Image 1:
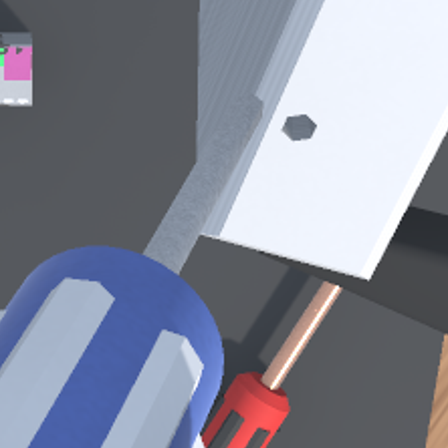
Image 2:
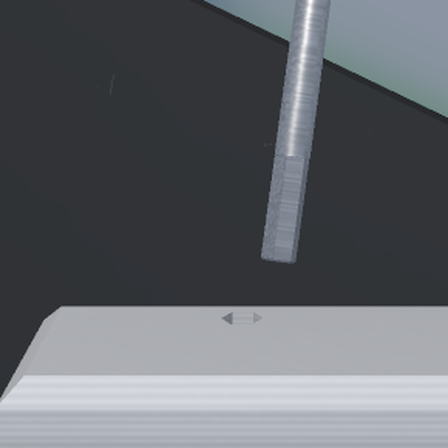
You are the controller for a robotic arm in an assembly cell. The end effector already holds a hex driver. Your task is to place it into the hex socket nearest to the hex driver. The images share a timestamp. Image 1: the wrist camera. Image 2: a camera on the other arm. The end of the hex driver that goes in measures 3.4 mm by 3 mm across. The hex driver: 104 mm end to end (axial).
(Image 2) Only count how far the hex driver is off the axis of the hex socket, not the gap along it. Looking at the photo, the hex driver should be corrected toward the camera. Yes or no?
Yes
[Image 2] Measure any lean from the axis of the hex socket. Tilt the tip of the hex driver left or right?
Right
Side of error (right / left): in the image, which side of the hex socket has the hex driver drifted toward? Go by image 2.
Right
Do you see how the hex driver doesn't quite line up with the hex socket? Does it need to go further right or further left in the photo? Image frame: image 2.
It needs to go further left.
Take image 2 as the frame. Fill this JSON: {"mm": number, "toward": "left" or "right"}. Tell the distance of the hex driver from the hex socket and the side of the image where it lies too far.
{"mm": 3, "toward": "right"}
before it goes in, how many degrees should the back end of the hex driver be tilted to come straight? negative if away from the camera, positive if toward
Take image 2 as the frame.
+16.5°
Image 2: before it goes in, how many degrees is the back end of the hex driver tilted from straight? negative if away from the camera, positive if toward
-16.5°
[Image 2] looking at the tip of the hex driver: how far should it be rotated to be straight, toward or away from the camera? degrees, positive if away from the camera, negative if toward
+16.5°
